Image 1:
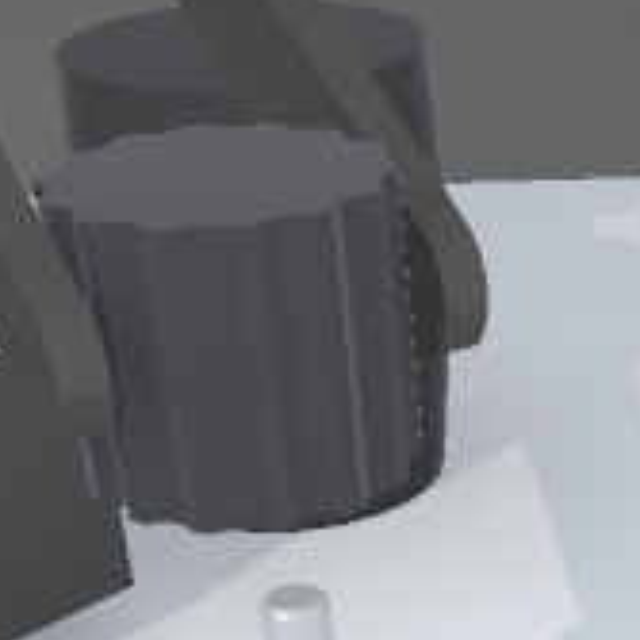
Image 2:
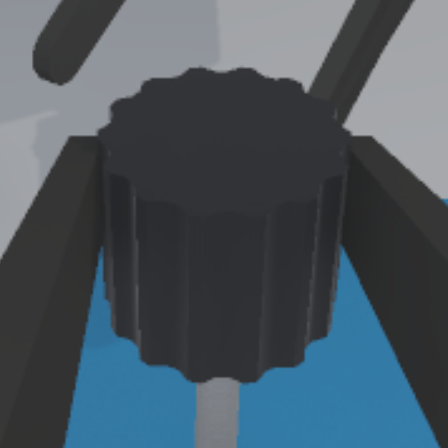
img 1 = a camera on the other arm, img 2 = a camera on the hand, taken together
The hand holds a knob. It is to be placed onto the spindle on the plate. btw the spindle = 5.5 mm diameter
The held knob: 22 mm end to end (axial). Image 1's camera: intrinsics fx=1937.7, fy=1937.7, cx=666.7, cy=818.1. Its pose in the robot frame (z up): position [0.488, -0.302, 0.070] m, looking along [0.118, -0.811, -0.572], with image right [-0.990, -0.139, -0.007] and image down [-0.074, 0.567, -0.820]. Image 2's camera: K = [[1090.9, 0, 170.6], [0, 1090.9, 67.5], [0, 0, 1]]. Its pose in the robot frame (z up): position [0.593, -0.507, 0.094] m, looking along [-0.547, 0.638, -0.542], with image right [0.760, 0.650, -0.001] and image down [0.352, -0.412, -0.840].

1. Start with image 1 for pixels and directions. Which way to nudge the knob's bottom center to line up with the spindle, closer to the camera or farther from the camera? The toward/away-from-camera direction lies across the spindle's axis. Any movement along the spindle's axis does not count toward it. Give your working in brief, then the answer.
Image 1: bottom at (256, 460), spindle at (293, 597)
Image 2: bottom at (219, 294), spindle at (220, 319)
Let g be the gap along the axis, d the offset away from image 1's camera, and s the offset to the right in image 1
s ≈ -1.4 mm
In image 1 it looks 10.8 mm out along the axis: 0.89 g + 0.47 d = 10.8
In image 2 it looks 2.6 mm out along the axis: 0.7 g - 0.69 d + 0.2 s = 2.6
Solving: g = 9.3 mm, d = 5.3 mm
=> Closer
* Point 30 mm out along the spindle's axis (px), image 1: (242, 216)
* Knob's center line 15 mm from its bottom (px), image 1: (230, 271)
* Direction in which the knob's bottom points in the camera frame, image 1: [0.00, 0.82, 0.57]
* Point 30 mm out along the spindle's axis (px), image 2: (226, 116)
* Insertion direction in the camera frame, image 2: [0.00, 0.84, 0.54]
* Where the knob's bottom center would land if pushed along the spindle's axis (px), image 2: (217, 353)
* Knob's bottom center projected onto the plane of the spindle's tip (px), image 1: (271, 568)
